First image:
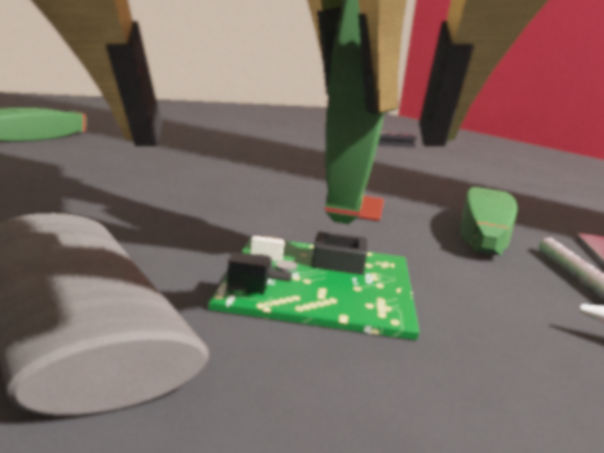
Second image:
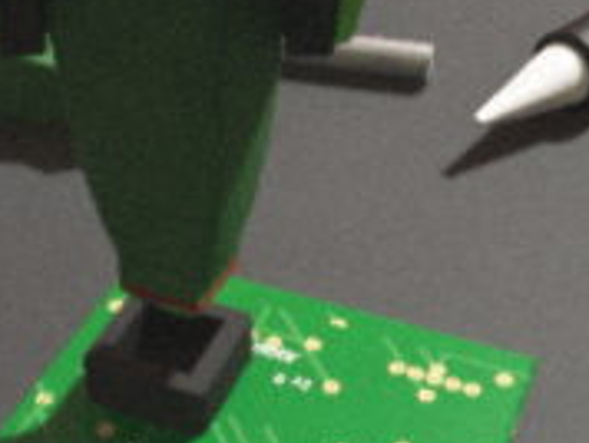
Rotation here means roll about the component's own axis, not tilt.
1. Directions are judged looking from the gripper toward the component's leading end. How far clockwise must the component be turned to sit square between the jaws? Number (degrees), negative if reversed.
-29

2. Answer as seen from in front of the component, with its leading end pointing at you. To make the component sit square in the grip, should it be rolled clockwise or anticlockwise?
Clockwise

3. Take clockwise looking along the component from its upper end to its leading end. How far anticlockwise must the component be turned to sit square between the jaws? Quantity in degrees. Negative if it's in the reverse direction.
29

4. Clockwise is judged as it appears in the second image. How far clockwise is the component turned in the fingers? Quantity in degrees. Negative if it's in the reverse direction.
29
